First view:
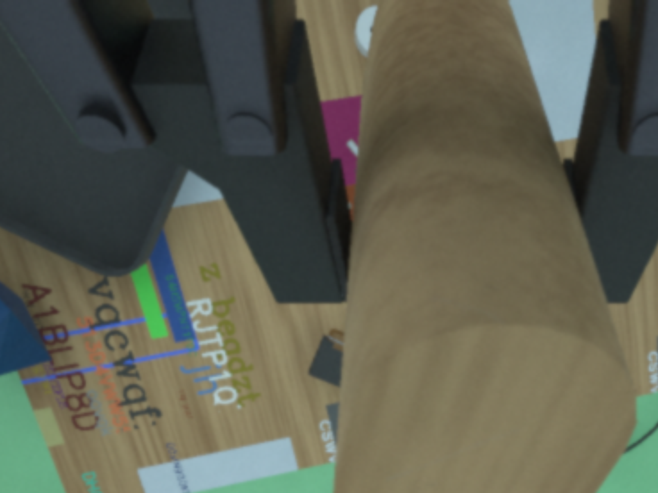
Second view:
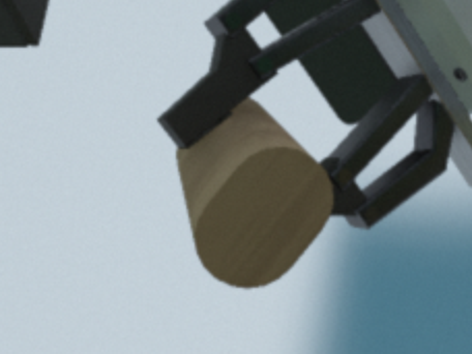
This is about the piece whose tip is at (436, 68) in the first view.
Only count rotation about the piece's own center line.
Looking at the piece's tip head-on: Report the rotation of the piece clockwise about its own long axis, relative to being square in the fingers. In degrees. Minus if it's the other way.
-15.1
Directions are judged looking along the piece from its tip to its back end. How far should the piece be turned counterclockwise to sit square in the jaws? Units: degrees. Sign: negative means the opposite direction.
-15.1
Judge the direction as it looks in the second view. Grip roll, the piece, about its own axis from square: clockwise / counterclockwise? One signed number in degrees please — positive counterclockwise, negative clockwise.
15.1
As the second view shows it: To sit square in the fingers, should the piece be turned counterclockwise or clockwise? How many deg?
clockwise, 15.1°
